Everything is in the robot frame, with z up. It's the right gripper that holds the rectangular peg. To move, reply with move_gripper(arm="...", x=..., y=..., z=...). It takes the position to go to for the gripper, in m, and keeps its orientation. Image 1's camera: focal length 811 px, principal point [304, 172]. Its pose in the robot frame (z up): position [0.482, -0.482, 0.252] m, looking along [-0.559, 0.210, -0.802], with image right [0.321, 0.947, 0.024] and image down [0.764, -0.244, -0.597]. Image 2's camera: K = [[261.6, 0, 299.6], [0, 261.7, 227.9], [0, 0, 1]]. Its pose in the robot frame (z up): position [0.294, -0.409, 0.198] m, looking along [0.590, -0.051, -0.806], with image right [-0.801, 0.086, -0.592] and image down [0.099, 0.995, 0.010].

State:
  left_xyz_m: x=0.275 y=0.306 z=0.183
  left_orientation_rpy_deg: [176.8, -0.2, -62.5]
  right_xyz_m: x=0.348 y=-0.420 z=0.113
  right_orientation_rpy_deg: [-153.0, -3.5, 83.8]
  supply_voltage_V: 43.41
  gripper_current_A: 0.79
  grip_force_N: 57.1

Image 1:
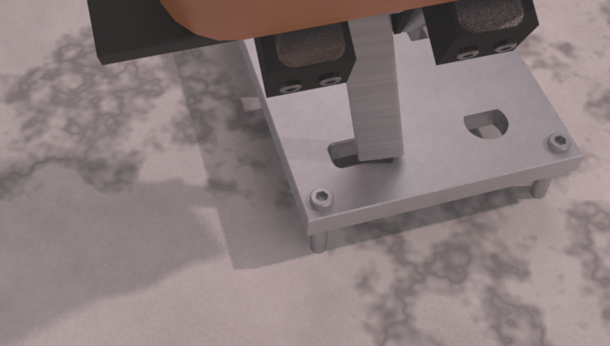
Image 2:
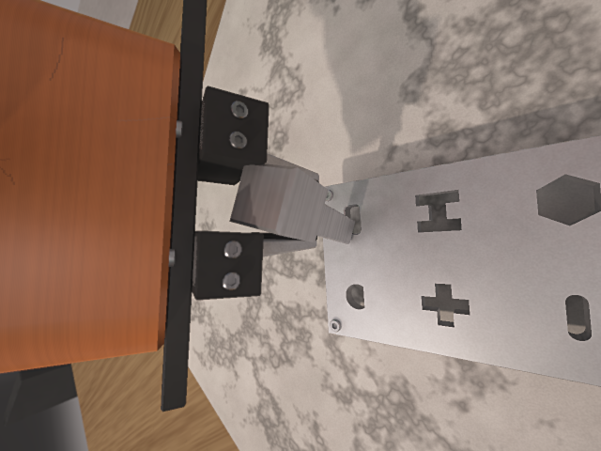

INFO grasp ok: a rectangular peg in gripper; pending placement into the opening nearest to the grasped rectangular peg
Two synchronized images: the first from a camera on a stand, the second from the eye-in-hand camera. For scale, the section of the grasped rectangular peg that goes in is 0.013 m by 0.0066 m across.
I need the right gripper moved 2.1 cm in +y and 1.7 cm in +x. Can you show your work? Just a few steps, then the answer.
Now at x=0.348 y=-0.420 z=0.113
Move by x=0.017 y=0.021 z=0.000
x: 0.348 + 0.017 = 0.365
y: -0.420 + 0.021 = -0.399
z: 0.113 + 0.000 = 0.113
Answer: move_gripper(arm="right", x=0.365, y=-0.399, z=0.113)
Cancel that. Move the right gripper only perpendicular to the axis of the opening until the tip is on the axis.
move_gripper(arm="right", x=0.345, y=-0.426, z=0.113)
